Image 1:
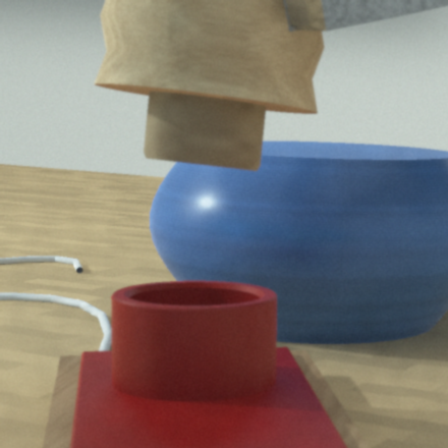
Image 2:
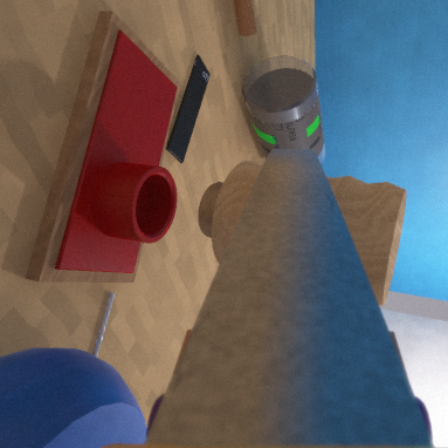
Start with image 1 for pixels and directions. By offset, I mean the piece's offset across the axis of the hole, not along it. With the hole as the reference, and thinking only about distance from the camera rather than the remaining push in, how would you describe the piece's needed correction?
Further from the camera
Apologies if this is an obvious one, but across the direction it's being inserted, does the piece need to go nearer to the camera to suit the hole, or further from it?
further
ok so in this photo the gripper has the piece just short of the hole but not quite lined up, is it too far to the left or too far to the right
too far to the right
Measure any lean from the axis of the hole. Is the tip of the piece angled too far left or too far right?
Too far left
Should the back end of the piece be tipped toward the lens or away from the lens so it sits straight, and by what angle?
Toward the lens, 4°
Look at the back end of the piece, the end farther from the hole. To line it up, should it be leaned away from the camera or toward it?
Toward it
